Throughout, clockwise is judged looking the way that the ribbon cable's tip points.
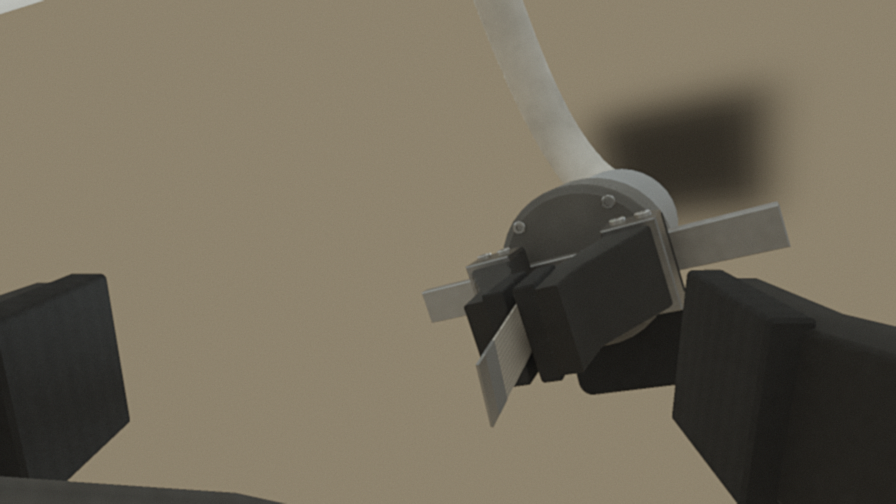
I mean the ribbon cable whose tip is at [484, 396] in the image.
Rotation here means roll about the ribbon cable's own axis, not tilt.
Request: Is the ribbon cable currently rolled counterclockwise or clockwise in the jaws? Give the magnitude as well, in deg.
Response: 10.1 degrees counterclockwise
